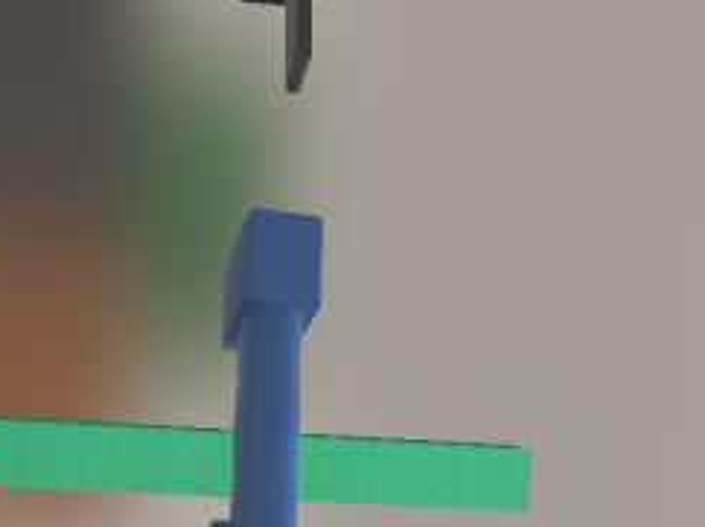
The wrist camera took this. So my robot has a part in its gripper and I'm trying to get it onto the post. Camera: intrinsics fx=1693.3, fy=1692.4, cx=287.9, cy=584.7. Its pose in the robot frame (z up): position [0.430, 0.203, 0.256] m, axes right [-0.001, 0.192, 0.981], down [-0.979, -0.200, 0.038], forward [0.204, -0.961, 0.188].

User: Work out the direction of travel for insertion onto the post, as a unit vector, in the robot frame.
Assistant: [1.00, 0.00, 0.01]
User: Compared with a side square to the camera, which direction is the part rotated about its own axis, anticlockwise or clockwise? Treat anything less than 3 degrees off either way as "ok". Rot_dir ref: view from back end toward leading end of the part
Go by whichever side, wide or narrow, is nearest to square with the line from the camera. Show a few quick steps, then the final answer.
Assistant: Across its leading end, its midline runs from [237, 236] to [308, 246]
Square to the camera, that would run from [236, 240] to [309, 243]
So it's rolled about 12° clockwise
=> Clockwise
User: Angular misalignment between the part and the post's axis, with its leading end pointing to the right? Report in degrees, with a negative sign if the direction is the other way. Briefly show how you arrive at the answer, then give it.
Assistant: Leading end at [273, 241]
20 mm back along its center line: [265, 441]
If it were straight, that would be at [271, 447]
The difference has a component of 6.1 px to the left
At about 11.01 px/mm, that's 6.1 / 11.01 = 0.6 mm
Its back end leans asin(0.6 / 20) = 2° that way, so its leading end points to the right
=> 2
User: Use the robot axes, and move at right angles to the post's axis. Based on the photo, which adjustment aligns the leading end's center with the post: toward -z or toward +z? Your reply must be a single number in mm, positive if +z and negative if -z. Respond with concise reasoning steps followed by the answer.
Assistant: Move to the right ≈ 2.3 mm, along [-0.01, 0.19, 0.98]
Move further from the camera ≈ 1.5 mm, along [0.00, -0.98, 0.19]
z: 2.3 × 0.98 + 1.5 × 0.19 = 2.5 mm
=> 2.5
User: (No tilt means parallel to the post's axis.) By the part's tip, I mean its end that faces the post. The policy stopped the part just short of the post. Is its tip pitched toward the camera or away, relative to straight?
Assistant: Its tip is pitched away from the camera.
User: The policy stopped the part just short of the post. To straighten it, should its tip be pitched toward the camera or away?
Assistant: Its tip should be pitched toward the camera.
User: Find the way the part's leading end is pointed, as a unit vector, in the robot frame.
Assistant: [1.00, -0.07, 0.05]
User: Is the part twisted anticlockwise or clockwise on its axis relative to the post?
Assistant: Clockwise
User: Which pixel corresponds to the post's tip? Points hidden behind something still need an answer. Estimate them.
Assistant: [298, 77]
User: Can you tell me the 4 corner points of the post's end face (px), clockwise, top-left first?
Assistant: [296, 58], [311, 59], [299, 95], [284, 94]
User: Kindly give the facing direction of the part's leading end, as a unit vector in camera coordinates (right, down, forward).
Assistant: [0.03, -0.96, 0.28]
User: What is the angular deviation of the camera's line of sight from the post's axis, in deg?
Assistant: 61 degrees
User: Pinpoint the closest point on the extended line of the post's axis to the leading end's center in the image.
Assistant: [297, 248]
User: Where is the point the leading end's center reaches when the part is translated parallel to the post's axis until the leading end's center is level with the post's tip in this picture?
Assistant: [274, 69]
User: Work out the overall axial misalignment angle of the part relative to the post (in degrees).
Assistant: 5 degrees
